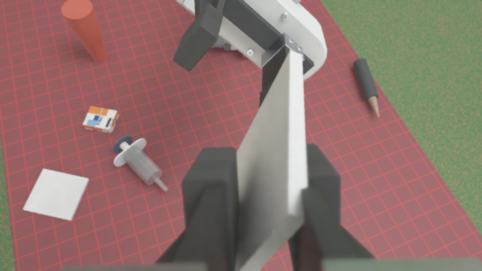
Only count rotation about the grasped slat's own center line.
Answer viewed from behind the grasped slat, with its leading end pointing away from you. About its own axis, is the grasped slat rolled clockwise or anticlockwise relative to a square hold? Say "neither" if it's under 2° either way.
clockwise
